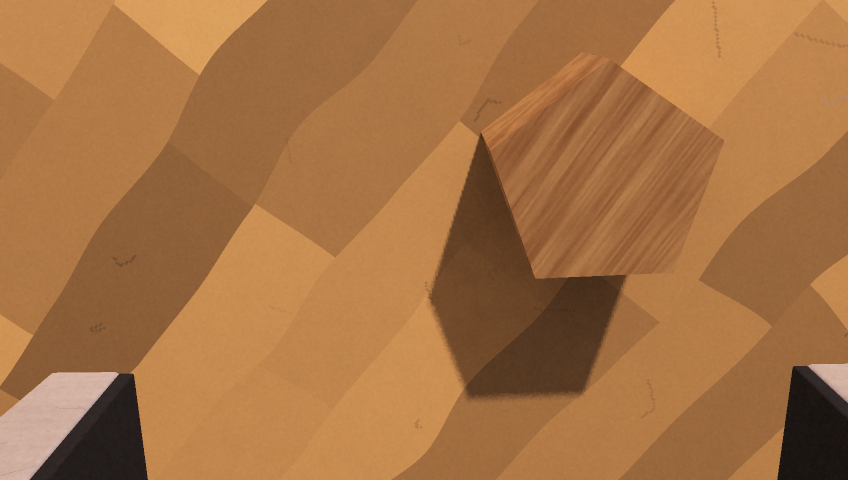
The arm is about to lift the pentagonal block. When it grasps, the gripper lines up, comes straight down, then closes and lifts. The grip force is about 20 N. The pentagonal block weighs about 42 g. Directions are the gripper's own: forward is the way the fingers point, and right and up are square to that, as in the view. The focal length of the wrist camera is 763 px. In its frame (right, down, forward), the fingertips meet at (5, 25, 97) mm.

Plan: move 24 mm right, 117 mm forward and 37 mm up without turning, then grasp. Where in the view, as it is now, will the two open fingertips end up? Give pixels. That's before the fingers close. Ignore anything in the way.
(376, 73) and (688, 69)

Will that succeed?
No.

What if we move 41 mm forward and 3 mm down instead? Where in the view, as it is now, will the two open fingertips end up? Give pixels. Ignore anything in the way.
(227, 333) and (679, 328)
